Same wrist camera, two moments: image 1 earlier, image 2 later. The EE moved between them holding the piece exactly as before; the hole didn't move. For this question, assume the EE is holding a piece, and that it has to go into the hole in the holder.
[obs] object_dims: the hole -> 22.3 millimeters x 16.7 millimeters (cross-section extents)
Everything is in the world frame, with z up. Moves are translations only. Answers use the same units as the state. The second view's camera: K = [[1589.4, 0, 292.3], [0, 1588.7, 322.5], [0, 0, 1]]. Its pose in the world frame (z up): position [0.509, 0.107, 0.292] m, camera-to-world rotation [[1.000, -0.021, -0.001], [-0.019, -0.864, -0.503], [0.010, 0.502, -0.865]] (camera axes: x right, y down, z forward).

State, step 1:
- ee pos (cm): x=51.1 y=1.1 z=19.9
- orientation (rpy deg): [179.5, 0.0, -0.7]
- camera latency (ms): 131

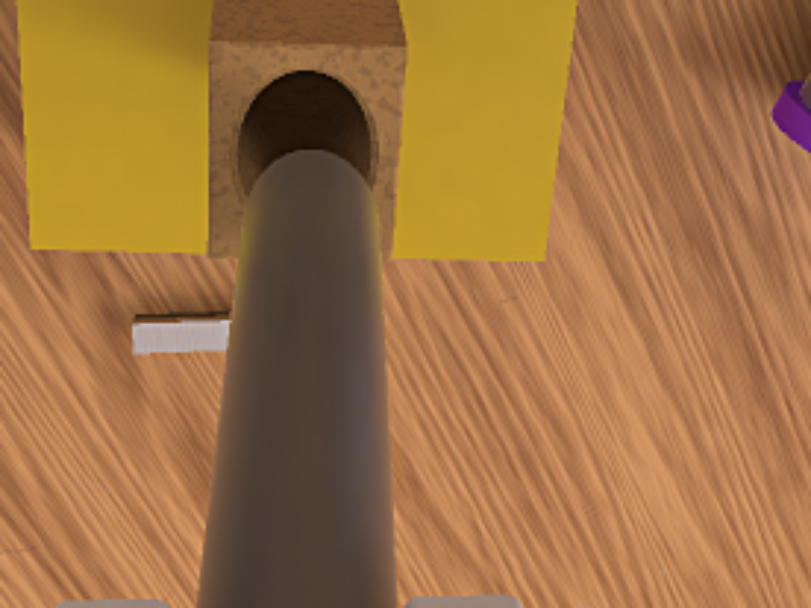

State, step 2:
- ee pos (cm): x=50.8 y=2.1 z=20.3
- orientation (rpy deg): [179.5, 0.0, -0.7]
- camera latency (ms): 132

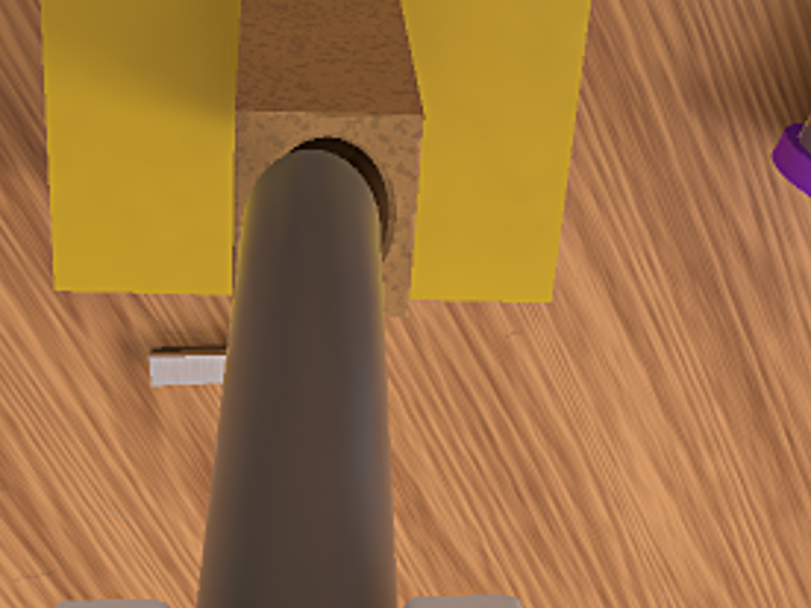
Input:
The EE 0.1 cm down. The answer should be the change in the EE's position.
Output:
x=0.0 y=0.0 z=-0.1
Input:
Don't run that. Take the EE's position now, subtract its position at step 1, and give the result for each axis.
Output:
x=-0.3 y=1.0 z=0.4
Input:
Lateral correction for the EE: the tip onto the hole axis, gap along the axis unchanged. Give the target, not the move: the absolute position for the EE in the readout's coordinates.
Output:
x=51.0 y=1.5 z=20.3
